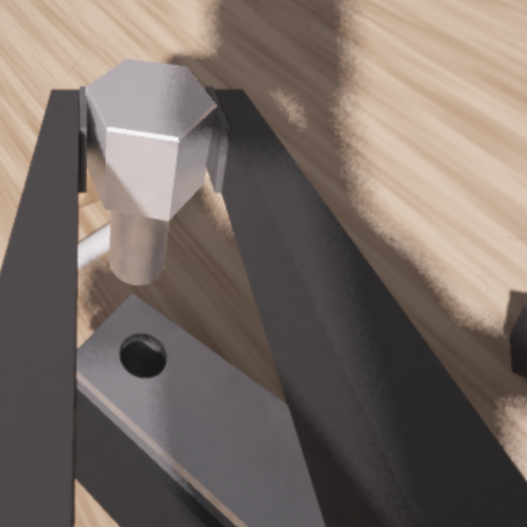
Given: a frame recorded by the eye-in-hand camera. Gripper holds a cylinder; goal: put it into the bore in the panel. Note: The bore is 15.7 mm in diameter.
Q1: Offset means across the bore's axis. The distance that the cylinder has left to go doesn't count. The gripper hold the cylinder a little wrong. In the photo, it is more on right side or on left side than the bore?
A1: Left side

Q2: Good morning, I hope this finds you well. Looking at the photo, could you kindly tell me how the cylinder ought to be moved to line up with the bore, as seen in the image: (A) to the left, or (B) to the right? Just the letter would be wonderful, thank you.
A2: B

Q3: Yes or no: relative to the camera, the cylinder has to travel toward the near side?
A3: No

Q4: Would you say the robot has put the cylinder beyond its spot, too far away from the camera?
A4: No

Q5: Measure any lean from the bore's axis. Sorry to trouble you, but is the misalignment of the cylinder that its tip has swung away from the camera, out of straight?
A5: Yes

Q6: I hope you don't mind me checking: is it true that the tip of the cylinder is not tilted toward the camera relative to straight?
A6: Yes

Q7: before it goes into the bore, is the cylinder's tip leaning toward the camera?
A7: no
